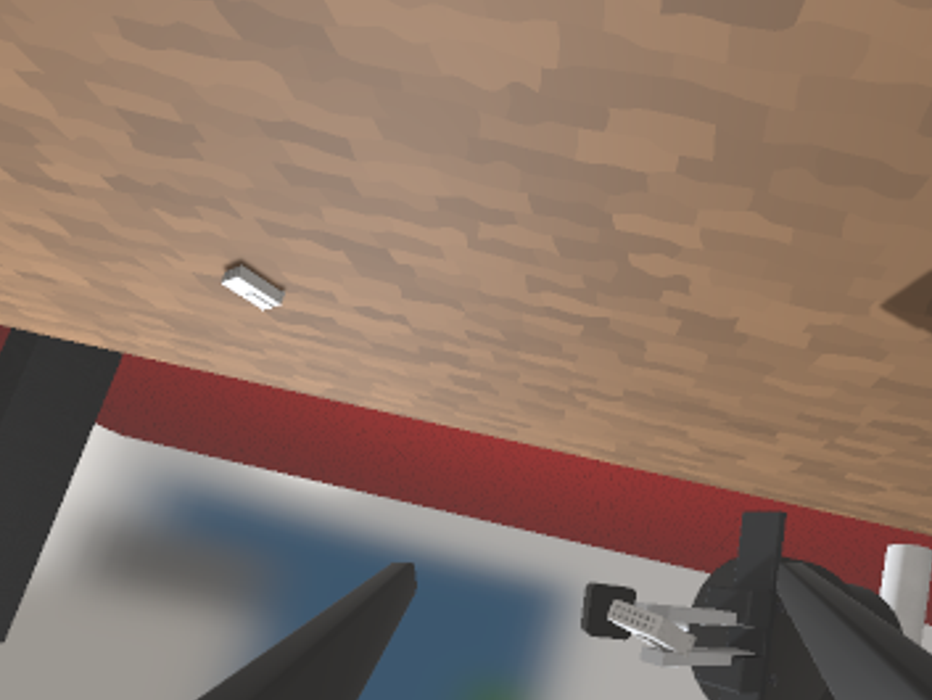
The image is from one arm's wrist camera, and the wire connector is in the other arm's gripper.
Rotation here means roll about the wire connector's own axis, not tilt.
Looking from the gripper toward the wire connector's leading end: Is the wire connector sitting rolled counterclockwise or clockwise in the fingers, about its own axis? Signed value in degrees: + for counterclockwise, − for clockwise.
9.2
